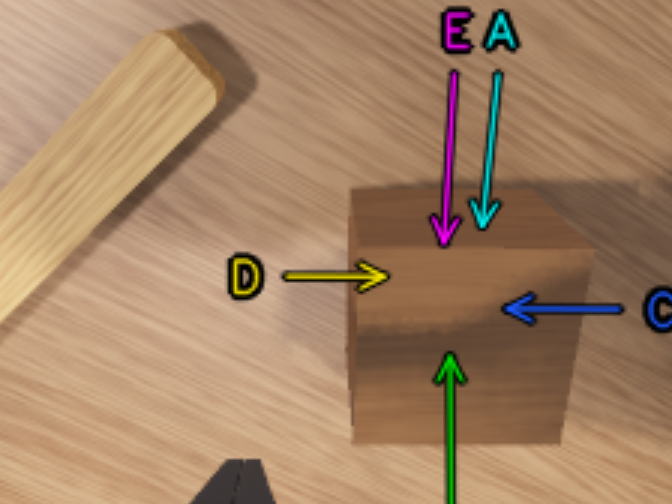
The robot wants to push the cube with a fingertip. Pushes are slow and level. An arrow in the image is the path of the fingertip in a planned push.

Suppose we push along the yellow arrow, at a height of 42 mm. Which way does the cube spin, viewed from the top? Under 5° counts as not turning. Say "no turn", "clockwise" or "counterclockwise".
clockwise

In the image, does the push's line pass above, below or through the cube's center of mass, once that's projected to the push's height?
Above it

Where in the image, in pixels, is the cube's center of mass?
(448, 308)

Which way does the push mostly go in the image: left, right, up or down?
right
